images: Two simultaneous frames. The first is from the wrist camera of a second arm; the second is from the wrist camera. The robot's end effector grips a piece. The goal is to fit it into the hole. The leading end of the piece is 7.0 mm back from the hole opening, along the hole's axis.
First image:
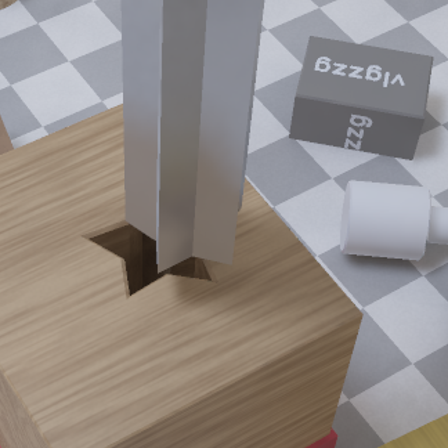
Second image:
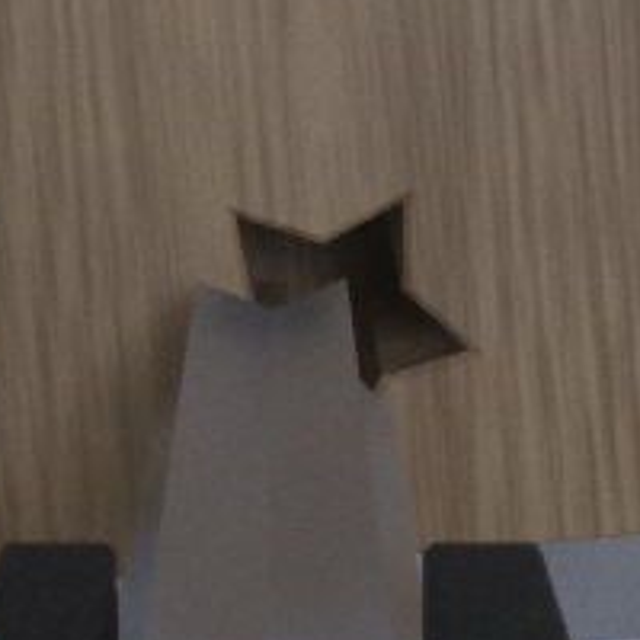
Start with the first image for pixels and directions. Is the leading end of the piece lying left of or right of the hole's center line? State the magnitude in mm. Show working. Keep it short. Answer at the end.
Leading end at (186, 233), hole at (157, 241)
Gap along the axis ≈ 7.0 mm
Pushed straight in, it lands at (185, 256)
Its miss has a component of 28.1 px right
Scale that way ≈ 5.17 px/mm
Offset = 28.1 / 5.17 = 5.4 mm
Final answer: right, 5.4 mm
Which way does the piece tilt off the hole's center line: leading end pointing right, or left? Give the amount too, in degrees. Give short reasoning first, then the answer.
Leading end at (186, 233)
50 mm back along its center line: (197, 25)
If it were straight, that would be at (197, 25)
The difference has a component of 0.0 px left
At about 6.61 px/mm, that's 0.0 / 6.61 = 0.0 mm
Its tail end leans asin(0.0 / 50) = 0° that way
Final answer: 0°
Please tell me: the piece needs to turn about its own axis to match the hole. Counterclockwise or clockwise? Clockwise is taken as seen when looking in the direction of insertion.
counterclockwise
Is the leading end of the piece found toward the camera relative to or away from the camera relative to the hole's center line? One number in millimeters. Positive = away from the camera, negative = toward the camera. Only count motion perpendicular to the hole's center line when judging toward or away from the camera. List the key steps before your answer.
The first image: leading end at (186, 233), hole at (157, 241)
The second image: leading end at (272, 373), hole at (330, 321)
Let g be the gap along the axis, d the offset away from the first image's camera, and s the offset to the right in the first image
s ≈ 5.4 mm
In the first image it looks 1.6 mm out along the axis: 0.62 g + 0.78 d - 0.02 s = 1.6
In the second image it looks -5.8 mm across the axis (right is positive): 0.84 d - 0.55 s = -5.8
Solving: g = 7.0 mm, d = -3.4 mm
Final answer: -3.4
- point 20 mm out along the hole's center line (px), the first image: (159, 172)
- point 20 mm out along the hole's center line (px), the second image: (335, 378)
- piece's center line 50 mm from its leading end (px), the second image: (271, 562)
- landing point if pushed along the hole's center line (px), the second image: (272, 354)
